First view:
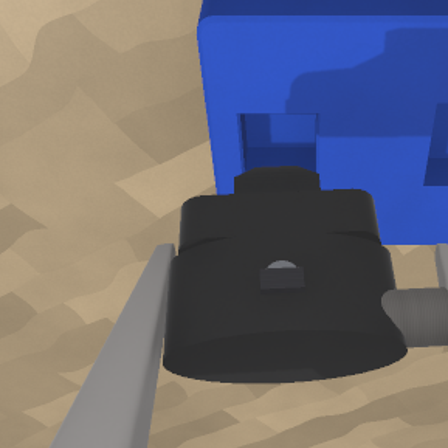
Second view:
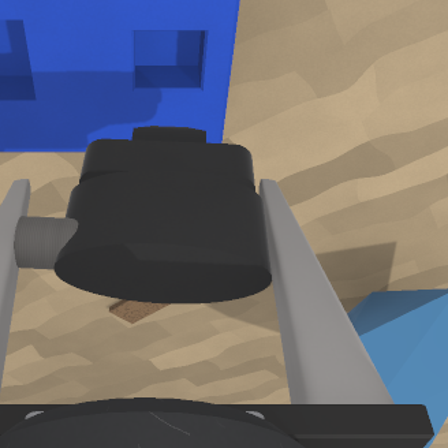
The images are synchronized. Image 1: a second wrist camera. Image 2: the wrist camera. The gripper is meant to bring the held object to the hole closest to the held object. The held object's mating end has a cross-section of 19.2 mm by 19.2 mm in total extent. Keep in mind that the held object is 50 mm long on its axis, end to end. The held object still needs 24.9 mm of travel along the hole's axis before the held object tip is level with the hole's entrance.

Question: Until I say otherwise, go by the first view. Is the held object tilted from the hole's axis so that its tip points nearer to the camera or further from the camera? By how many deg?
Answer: 4 degrees nearer

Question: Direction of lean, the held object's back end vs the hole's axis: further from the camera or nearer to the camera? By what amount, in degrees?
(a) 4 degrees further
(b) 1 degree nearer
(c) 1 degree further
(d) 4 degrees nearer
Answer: a

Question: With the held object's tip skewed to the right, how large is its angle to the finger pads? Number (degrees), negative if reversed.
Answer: -4

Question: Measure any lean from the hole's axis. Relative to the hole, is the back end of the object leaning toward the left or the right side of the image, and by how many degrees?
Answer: Toward the right side, 4 degrees

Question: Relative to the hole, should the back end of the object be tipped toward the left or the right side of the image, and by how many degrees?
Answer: Toward the left side, 4 degrees

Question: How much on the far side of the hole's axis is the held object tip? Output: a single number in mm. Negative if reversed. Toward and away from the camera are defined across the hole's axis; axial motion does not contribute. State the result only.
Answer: -8.9

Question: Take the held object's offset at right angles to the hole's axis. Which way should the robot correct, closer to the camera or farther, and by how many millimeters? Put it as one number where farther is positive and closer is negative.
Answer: +8.9 mm

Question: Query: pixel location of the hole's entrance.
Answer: (279, 146)

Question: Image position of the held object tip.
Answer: (276, 180)

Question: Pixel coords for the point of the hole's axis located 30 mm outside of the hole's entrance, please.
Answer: (276, 221)

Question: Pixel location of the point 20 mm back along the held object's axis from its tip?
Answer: (279, 244)

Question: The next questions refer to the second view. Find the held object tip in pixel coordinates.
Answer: (169, 140)

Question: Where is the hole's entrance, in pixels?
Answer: (168, 62)

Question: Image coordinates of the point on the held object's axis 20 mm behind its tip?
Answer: (166, 187)

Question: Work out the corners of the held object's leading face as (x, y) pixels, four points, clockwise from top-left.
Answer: (152, 125), (187, 127), (185, 154), (152, 153)

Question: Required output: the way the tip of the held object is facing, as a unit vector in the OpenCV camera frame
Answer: [0.06, -0.68, 0.73]

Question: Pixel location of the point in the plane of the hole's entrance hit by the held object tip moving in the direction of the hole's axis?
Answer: (167, 86)

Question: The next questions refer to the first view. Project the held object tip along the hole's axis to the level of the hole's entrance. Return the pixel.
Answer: (279, 119)
